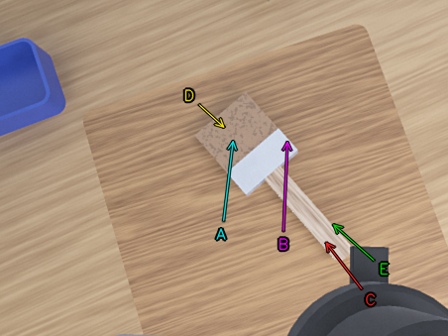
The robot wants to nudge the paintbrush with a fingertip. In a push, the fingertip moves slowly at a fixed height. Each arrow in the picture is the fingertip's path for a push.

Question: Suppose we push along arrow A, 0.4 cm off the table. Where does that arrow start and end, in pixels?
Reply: From (223, 220) to (233, 141)

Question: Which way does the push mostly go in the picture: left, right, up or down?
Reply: up

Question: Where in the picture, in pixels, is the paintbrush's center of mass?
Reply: (267, 167)

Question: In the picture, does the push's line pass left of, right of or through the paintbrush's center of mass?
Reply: Left of it

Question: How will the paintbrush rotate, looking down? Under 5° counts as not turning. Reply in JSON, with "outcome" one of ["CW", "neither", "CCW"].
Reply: {"outcome": "CW"}
